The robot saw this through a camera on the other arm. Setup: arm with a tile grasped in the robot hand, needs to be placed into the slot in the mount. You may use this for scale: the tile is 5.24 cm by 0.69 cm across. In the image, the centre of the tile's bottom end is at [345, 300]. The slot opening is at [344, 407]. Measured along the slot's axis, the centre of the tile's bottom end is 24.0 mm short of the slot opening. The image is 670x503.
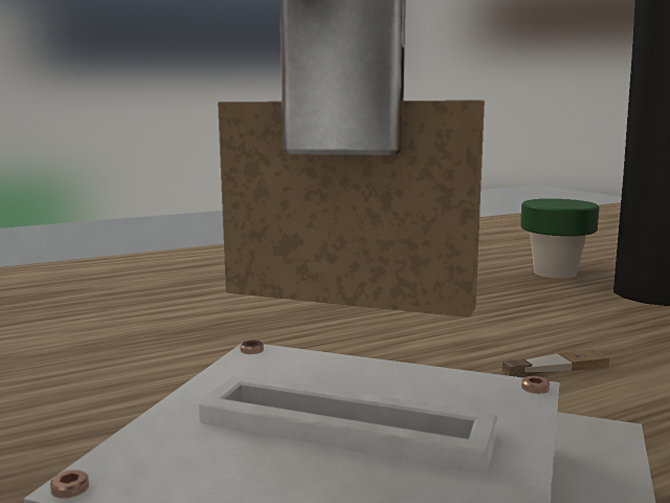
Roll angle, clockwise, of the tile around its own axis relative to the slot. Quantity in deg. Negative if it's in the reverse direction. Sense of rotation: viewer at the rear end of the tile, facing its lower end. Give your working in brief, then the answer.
Across its lower end, its midline runs from [233, 289] to [473, 312]
Matched to the slot, that would run from [233, 289] to [473, 312]
So it's rolled about 0°
So: 0
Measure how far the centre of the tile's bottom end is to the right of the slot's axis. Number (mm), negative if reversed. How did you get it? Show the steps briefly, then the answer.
Lower end at [345, 300], slot at [344, 407]
Gap along the axis ≈ 24.0 mm
Pushed straight in, it lands at [345, 407]
Its miss has a component of 1.6 px to the right
Scale that way ≈ 4.65 px/mm
Offset = 1.6 / 4.65 = 0.3 mm
So: 0.3
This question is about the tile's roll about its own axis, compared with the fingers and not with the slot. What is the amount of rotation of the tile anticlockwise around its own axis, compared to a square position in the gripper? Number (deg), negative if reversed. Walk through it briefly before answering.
Across its lower end, its midline runs from [233, 289] to [473, 312]
Square in the fingers, that would run from [223, 296] to [474, 304]
So it's rolled about 12° clockwise
So: -12
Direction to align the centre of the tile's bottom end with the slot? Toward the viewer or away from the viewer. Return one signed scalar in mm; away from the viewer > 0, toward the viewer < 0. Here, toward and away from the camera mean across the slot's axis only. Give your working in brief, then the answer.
Lower end at [345, 300], slot at [344, 407]
Gap along the axis ≈ 24.0 mm
Pushed straight in, it lands at [345, 407]
Its miss has a component of 0.6 px away from the viewer
Scale that way ≈ 2.08 px/mm
Offset = 0.6 / 2.08 = 0.3 mm
So: -0.3
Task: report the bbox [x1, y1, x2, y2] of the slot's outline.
[222, 382, 474, 437]
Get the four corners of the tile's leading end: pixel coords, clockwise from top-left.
[226, 293], [240, 285], [475, 307], [470, 318]
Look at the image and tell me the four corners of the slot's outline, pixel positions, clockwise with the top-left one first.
[222, 397], [241, 382], [474, 418], [468, 437]
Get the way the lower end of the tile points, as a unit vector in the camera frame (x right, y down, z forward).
[0.01, 0.98, 0.22]
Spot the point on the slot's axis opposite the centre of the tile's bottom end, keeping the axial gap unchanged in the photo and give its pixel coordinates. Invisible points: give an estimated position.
[344, 300]
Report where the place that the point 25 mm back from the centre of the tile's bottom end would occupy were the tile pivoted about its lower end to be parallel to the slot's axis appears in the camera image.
[345, 179]
